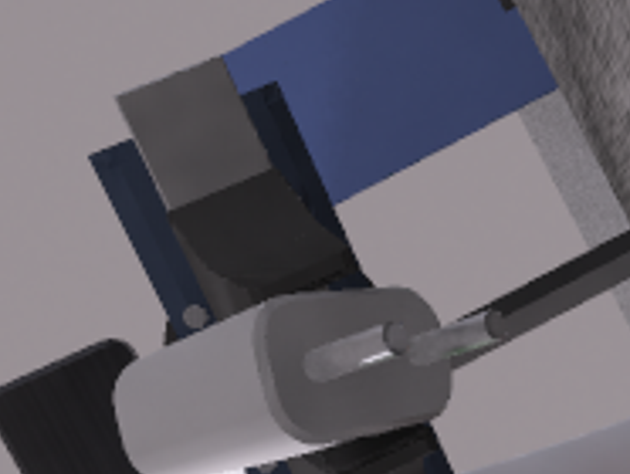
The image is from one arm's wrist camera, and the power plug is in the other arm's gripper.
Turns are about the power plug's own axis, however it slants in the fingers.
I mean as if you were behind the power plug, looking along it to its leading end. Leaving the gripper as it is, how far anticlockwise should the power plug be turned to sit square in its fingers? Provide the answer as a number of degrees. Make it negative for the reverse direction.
-15
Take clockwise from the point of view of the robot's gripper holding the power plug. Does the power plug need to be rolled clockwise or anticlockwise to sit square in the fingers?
clockwise
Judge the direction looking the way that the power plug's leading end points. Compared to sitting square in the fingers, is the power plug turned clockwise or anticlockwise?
anticlockwise
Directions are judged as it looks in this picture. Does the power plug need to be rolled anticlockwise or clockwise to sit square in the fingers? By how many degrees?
anticlockwise, 15°
